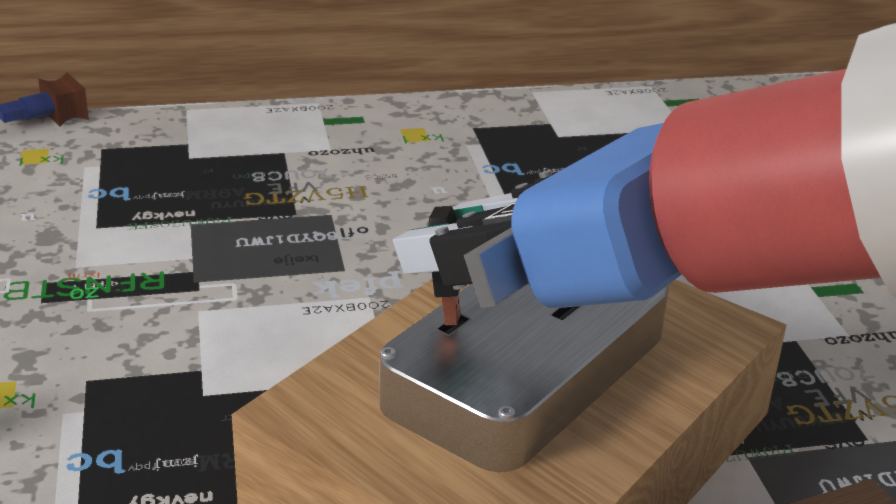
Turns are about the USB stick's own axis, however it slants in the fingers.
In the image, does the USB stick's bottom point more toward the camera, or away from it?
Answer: Away

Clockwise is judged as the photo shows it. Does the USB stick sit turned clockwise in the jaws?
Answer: No

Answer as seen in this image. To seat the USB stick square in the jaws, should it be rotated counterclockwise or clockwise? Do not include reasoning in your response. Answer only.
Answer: Clockwise

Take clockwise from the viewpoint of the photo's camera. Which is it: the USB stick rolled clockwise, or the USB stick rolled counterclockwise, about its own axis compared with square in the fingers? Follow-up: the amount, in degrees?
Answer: Counterclockwise, 30.1°

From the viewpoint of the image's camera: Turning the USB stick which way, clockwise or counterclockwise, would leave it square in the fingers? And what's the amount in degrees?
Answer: Clockwise, 30.1°
